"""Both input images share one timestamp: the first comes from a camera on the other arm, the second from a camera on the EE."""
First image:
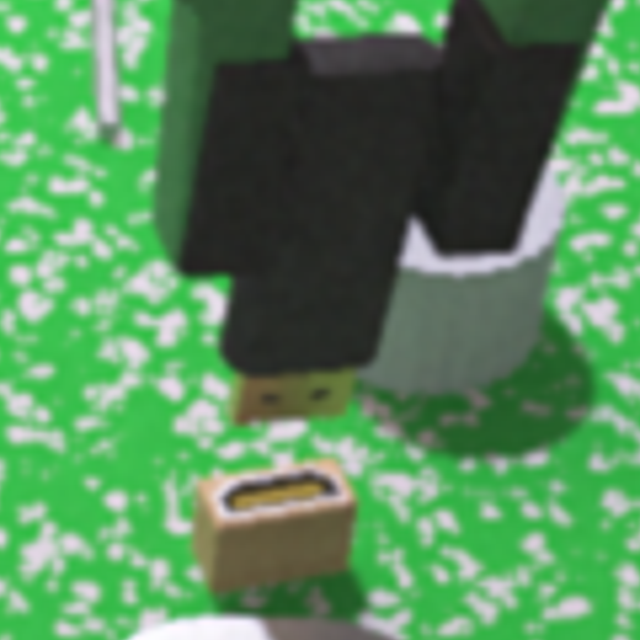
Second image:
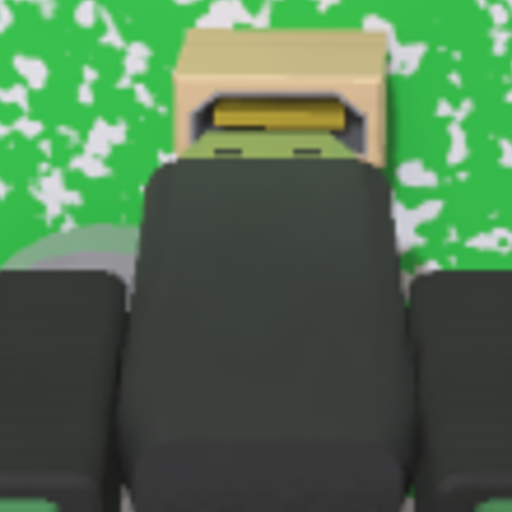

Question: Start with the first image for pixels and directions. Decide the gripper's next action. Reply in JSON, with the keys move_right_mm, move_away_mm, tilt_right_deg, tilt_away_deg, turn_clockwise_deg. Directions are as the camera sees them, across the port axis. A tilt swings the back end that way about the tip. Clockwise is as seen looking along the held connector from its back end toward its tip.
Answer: {"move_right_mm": 0.6, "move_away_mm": -1.7, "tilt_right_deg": -4, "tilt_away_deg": -2, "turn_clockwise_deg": -1}
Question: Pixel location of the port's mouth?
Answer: (277, 490)
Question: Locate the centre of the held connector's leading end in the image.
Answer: (283, 410)
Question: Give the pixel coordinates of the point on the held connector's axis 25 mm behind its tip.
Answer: (321, 245)
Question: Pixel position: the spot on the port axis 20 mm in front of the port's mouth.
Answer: (293, 370)
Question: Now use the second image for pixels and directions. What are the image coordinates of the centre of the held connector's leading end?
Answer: (267, 158)
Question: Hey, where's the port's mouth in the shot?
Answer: (278, 123)
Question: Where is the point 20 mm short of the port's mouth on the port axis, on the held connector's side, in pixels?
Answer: (257, 220)
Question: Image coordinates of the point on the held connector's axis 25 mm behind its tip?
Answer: (267, 297)
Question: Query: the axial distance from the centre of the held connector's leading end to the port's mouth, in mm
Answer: 11.8
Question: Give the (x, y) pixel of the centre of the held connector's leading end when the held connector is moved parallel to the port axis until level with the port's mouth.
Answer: (279, 103)
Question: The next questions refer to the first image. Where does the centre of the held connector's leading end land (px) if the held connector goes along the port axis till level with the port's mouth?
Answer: (274, 480)
